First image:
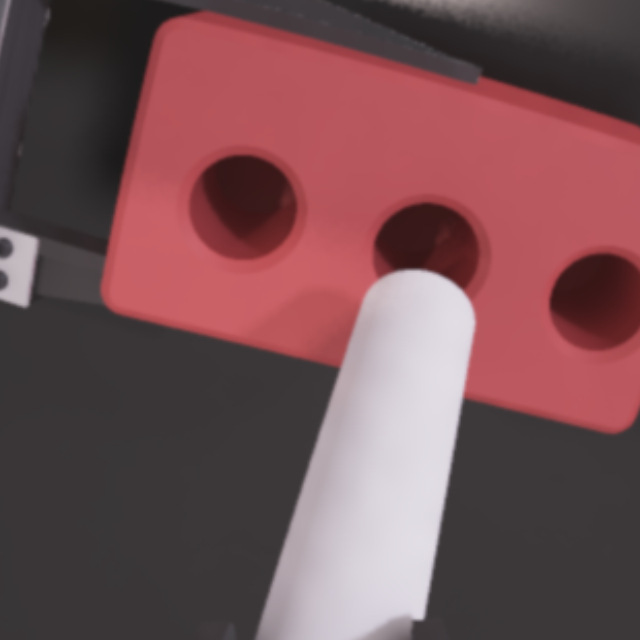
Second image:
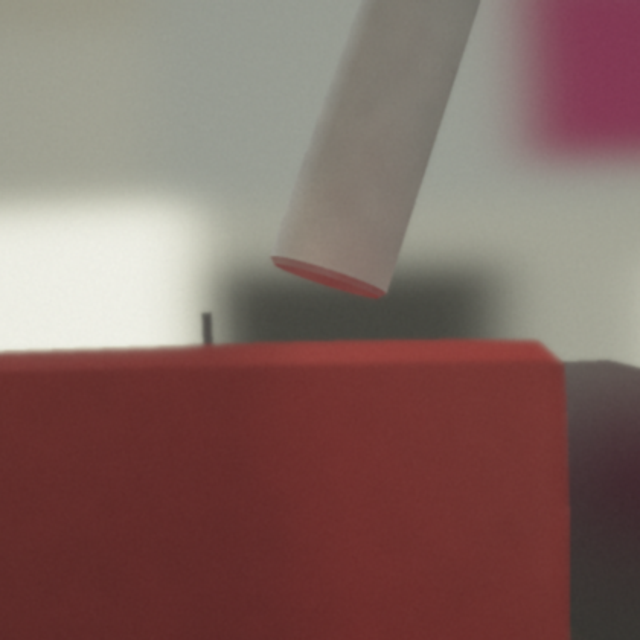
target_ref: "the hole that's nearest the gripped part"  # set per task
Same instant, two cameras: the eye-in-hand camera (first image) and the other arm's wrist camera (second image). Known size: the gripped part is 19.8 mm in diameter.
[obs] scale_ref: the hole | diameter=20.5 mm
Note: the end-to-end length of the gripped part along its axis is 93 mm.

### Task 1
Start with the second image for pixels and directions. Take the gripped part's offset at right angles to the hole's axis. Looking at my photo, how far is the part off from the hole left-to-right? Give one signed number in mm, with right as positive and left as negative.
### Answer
+6.2 mm
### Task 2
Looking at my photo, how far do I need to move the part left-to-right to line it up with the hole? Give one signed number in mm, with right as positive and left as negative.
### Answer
-6.2 mm
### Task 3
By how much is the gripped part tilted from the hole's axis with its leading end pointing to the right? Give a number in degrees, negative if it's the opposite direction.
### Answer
-19
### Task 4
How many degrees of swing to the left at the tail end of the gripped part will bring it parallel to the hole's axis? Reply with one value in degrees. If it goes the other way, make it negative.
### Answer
19
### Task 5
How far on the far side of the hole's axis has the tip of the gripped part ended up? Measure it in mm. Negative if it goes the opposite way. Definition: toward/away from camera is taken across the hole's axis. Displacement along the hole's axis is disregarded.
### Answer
-0.8
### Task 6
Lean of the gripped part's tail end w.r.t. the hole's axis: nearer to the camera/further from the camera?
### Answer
Nearer
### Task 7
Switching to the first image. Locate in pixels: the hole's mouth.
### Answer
(426, 257)
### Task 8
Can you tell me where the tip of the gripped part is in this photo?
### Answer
(418, 315)
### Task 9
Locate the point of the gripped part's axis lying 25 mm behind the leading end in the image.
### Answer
(395, 406)
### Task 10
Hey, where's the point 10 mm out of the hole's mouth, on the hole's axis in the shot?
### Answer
(430, 272)
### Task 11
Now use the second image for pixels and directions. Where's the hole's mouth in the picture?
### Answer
(289, 386)
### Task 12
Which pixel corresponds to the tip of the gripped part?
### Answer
(326, 281)
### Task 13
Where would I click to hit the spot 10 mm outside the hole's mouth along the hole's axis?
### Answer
(288, 324)
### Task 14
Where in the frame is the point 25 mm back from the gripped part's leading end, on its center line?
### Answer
(373, 138)
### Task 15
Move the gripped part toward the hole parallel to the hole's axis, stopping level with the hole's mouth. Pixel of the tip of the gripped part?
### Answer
(328, 385)
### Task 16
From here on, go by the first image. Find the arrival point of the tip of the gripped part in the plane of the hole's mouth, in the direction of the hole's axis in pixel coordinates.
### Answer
(413, 286)
